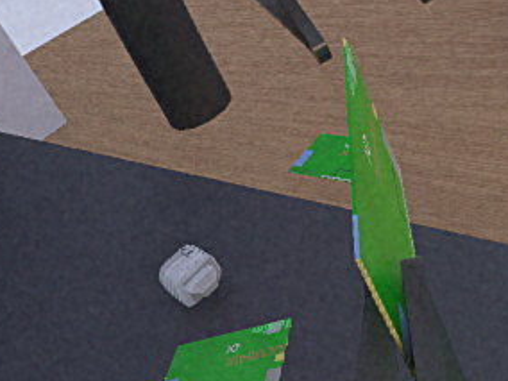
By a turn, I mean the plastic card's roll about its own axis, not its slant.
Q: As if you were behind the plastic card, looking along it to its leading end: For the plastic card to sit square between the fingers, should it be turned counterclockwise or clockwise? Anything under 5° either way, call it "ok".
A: Clockwise
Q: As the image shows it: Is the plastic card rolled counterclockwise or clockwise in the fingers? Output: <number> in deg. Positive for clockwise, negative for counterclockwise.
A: -12.8
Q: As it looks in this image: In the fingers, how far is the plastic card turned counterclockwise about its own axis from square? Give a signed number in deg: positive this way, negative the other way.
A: 12.8
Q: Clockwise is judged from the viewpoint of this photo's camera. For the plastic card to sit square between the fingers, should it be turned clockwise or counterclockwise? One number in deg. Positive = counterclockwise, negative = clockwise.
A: -12.8
